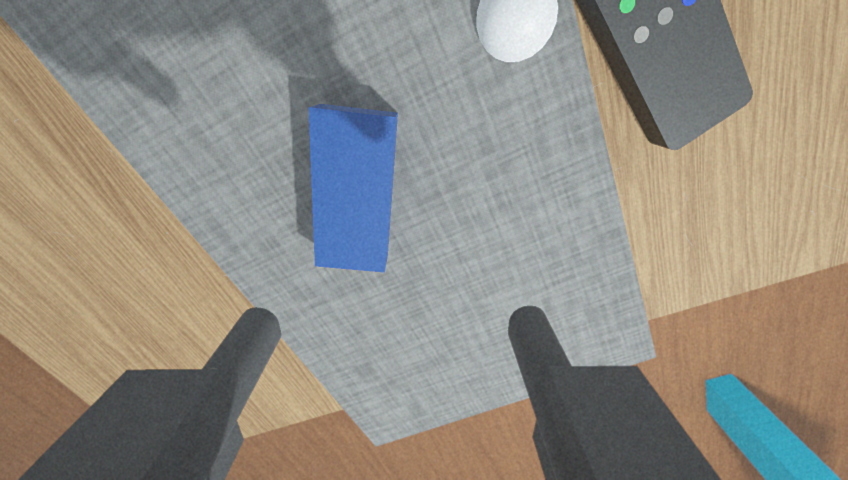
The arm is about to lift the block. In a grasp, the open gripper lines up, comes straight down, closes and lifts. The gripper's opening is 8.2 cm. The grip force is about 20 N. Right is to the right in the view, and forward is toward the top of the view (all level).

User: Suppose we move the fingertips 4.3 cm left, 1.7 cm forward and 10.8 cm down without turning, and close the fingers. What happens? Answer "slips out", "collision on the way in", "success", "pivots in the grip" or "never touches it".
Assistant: success
